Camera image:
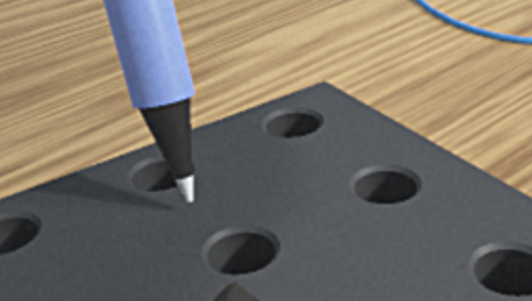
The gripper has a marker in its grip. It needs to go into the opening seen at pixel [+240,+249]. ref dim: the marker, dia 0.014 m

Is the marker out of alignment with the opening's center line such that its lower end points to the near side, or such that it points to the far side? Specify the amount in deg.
near side, 18°
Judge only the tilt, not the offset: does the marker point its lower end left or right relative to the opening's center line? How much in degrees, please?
right, 4°
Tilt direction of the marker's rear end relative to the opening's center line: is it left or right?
left
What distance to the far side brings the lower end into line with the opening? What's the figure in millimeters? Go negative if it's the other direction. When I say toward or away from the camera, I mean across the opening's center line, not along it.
-17.4
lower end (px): (189, 201)
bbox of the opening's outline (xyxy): [206, 228, 275, 271]
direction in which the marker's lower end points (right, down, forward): [0.19, 0.91, 0.37]
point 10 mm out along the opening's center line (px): (235, 211)
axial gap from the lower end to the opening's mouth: 3.0 mm
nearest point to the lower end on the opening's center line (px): (239, 238)
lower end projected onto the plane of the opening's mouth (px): (192, 211)
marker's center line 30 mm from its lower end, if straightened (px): (166, 81)
